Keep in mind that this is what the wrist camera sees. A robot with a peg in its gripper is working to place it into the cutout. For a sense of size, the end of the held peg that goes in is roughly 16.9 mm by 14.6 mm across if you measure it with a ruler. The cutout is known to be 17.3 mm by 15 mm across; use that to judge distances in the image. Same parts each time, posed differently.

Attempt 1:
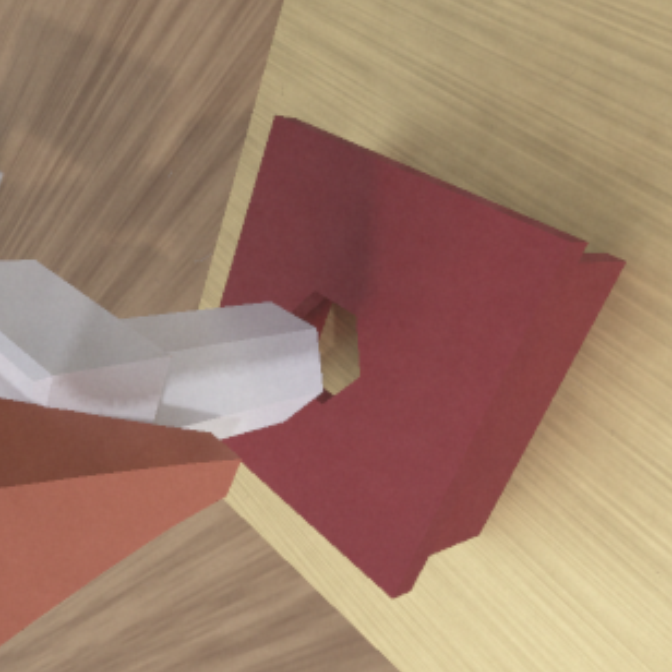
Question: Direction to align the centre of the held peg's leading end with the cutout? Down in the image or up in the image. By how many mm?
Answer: Up, 1.3 mm

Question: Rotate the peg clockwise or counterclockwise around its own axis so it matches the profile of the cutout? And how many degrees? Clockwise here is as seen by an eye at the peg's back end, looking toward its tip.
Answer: Clockwise, 1°

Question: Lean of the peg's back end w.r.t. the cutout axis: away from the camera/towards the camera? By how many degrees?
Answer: Towards, 5°

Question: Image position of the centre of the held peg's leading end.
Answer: (277, 362)

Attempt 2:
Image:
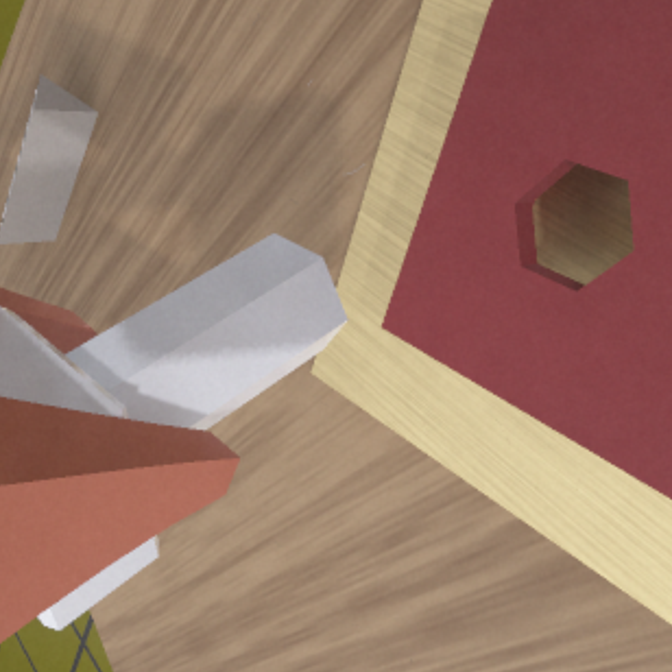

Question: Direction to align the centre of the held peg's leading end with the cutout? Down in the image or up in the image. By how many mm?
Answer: Up, 4.4 mm

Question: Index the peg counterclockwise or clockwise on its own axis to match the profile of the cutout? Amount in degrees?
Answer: 0°

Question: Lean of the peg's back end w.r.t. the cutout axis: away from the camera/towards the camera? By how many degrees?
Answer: Away, 8°

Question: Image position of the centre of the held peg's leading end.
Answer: (299, 292)

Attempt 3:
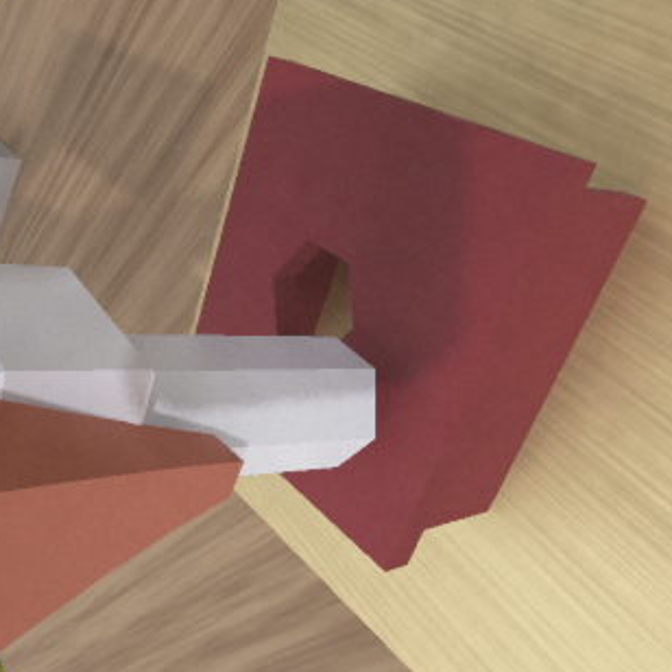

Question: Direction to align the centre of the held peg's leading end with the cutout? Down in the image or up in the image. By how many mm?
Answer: Up, 13.8 mm

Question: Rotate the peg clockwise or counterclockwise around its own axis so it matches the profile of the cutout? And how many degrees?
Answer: 0°

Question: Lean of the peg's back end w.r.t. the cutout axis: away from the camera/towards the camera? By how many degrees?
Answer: Away, 6°

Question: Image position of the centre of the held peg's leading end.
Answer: (335, 401)

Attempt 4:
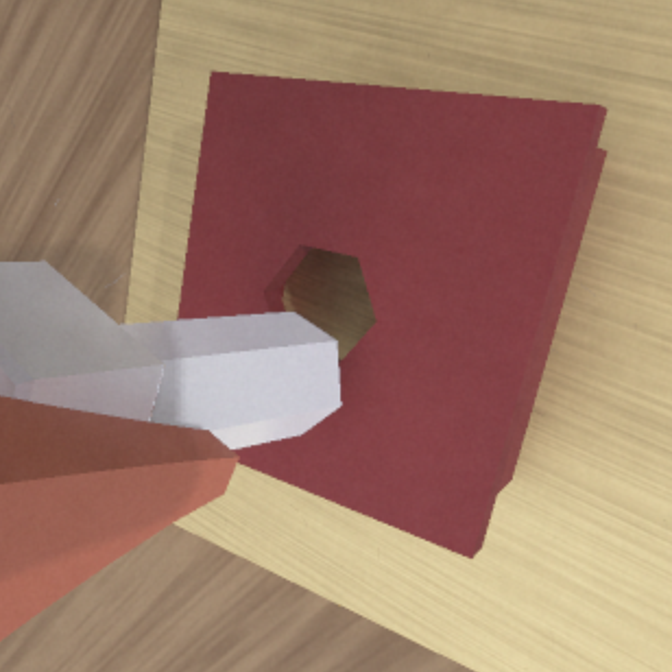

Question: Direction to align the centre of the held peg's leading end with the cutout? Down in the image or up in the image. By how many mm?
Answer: Up, 8.2 mm

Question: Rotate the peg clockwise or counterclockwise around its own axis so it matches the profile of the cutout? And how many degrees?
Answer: Counterclockwise, 12°

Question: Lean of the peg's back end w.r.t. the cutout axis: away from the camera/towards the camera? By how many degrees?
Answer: Away, 13°

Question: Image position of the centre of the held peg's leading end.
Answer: (297, 373)

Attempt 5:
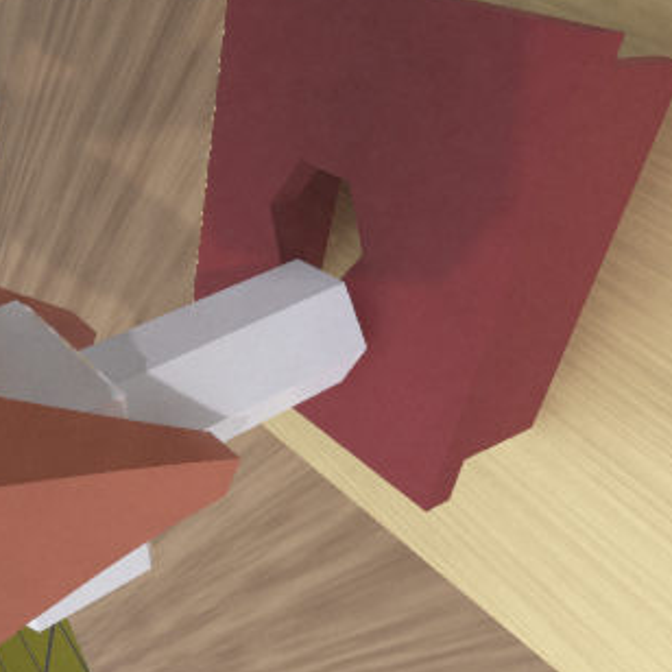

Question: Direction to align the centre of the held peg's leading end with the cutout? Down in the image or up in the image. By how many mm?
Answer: Up, 11.6 mm

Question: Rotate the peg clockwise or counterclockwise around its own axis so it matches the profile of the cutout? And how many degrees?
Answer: Clockwise, 4°

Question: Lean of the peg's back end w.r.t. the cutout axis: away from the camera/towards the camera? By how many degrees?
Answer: Away, 6°

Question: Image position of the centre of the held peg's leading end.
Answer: (319, 320)

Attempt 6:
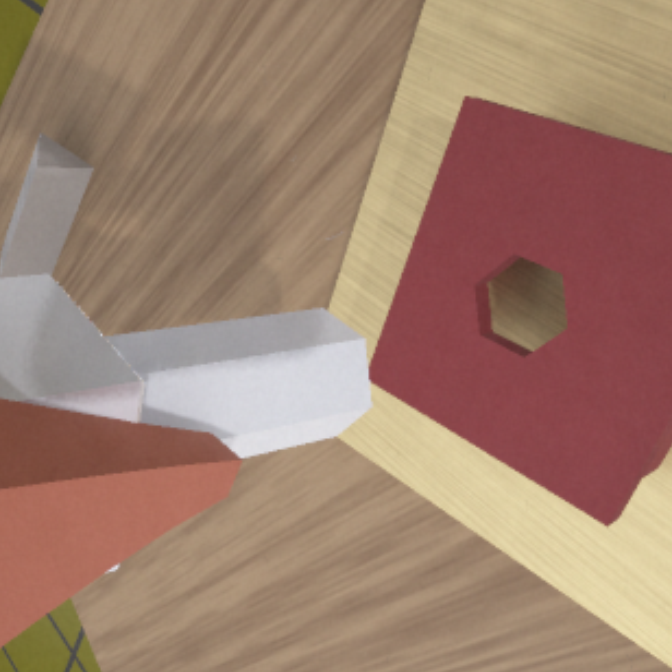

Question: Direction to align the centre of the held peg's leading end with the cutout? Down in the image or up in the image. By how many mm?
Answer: Up, 3.3 mm

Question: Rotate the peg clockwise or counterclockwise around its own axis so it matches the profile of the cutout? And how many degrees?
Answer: 0°

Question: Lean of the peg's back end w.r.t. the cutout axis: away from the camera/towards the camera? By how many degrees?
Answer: Away, 11°

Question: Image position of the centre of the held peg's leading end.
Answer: (329, 372)
